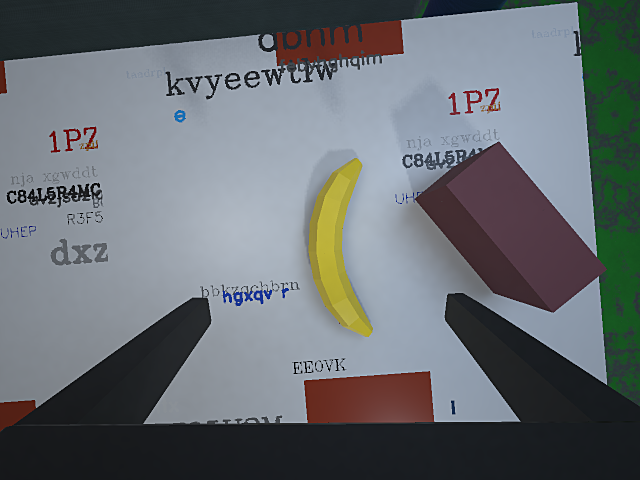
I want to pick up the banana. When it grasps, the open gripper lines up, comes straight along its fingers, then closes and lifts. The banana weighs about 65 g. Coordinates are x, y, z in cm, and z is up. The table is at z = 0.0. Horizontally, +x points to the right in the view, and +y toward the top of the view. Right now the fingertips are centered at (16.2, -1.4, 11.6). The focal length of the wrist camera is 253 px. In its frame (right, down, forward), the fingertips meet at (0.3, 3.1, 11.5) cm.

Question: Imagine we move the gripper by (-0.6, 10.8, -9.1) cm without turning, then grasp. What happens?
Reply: The fingers miss it, and close on air.
